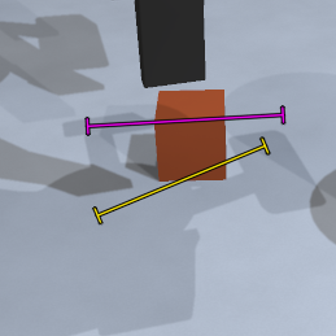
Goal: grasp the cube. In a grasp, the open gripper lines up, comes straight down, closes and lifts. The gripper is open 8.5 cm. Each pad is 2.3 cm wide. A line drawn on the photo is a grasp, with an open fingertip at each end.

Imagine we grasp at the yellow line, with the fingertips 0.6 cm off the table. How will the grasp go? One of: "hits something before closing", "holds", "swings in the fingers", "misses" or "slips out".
slips out
